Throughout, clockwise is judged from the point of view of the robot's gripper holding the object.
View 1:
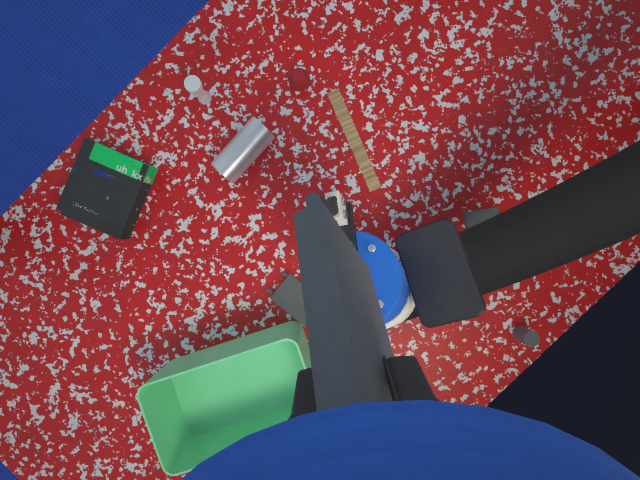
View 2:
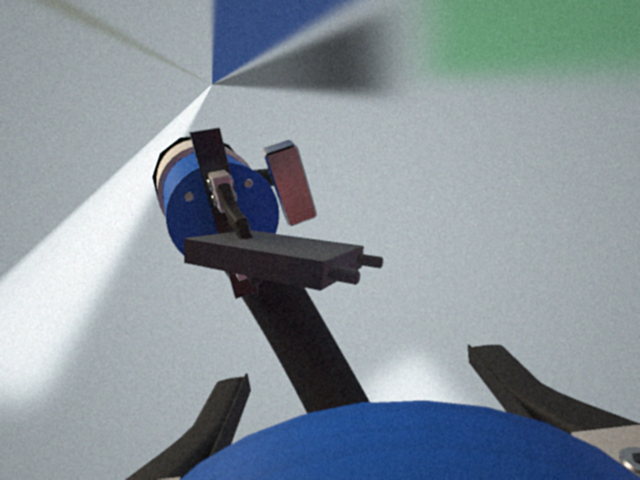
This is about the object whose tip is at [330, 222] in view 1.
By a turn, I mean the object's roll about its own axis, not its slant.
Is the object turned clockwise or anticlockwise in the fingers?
Anticlockwise
